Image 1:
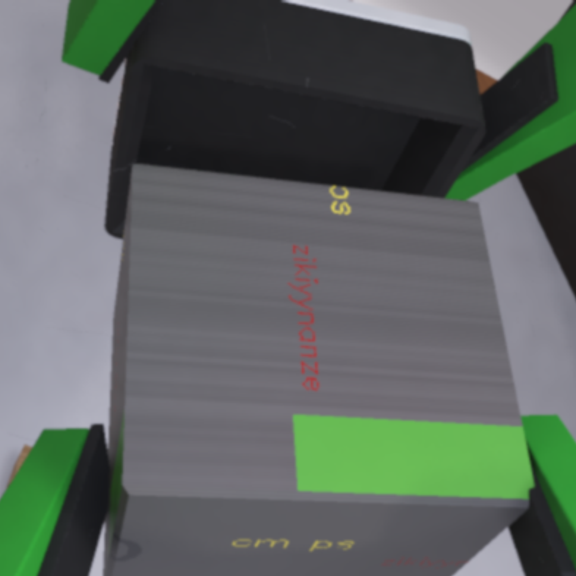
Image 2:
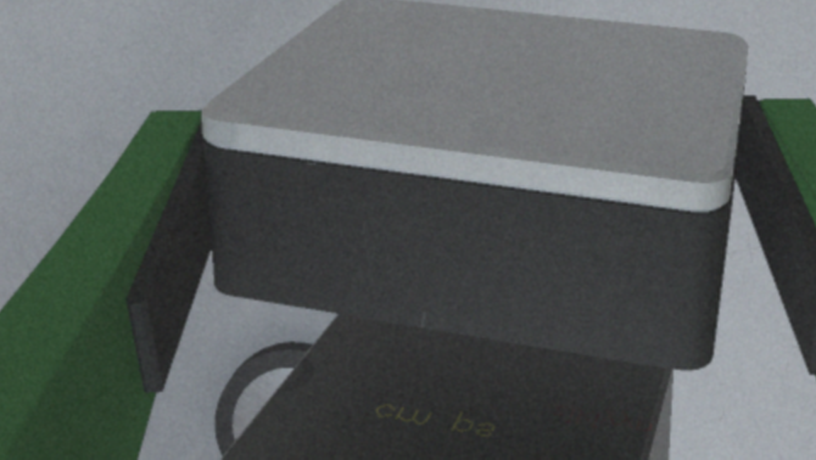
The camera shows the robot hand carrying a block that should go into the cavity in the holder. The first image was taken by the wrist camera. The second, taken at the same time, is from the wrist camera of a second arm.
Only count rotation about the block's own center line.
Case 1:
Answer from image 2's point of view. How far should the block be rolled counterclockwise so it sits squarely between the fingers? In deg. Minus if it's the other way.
-14
